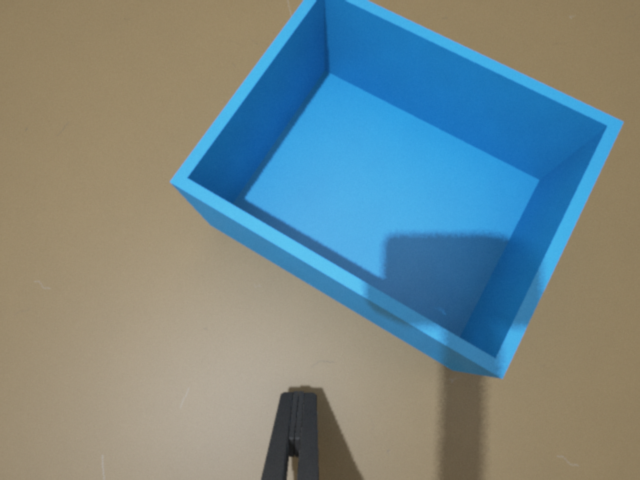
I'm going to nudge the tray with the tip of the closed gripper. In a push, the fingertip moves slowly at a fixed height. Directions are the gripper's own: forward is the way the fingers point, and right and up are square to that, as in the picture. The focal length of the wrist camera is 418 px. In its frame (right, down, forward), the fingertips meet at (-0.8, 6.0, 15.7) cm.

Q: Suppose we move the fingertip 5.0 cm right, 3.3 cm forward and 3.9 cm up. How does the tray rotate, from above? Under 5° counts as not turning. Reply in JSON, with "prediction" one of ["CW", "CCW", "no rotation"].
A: {"prediction": "CCW"}
